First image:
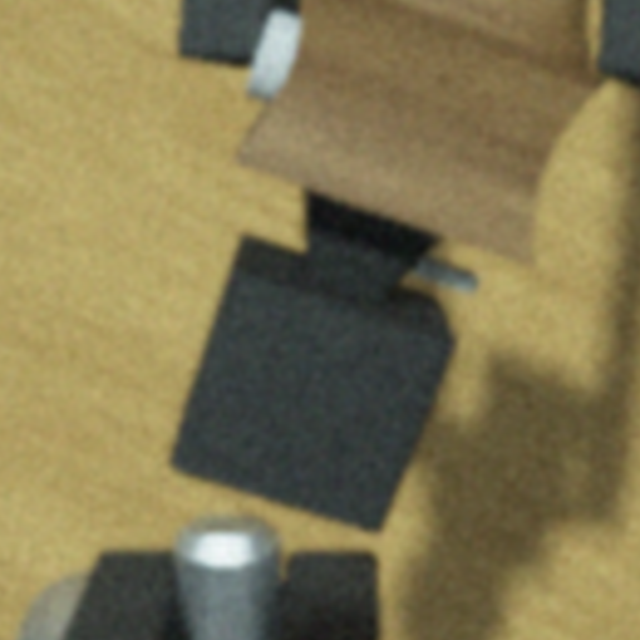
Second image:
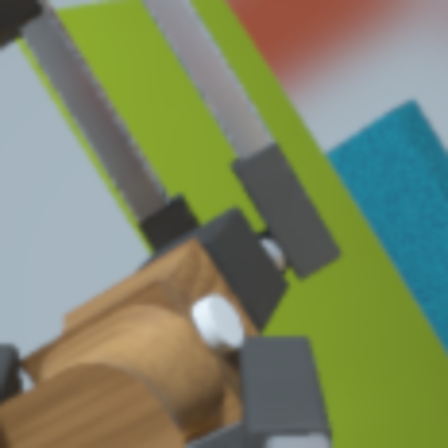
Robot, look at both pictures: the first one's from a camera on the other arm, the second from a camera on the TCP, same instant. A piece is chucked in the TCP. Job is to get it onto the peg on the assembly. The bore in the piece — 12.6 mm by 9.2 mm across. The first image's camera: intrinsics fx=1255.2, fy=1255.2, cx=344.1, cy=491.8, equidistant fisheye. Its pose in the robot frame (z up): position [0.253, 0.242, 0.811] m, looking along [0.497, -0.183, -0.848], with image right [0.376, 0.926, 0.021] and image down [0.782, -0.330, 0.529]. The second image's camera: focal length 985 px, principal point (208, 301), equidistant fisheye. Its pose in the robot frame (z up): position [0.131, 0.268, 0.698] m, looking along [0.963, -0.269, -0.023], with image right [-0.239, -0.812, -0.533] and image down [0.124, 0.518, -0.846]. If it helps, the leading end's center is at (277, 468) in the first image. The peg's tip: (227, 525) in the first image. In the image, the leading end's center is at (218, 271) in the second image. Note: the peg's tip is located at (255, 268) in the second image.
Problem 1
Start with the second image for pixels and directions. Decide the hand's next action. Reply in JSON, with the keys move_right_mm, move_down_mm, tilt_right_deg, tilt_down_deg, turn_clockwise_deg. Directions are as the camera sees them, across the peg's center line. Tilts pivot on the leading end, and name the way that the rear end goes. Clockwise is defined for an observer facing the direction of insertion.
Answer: {"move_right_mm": 6.9, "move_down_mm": -0.3, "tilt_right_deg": 12, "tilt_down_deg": -18, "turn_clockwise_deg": 1}

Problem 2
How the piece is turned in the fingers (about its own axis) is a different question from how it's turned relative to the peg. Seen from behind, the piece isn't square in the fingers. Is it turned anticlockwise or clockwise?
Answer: anticlockwise

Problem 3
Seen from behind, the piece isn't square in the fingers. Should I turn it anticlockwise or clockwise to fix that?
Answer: clockwise
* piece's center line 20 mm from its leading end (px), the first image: (340, 294)
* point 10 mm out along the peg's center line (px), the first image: (222, 447)
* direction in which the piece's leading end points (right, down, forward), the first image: [-0.34, 0.87, 0.36]
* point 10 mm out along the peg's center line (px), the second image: (253, 270)
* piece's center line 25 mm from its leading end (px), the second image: (178, 323)
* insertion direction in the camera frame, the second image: [0.08, -0.08, 0.99]
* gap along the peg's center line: 9.2 mm
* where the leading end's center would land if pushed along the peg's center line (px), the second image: (221, 269)
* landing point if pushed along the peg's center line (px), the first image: (279, 541)
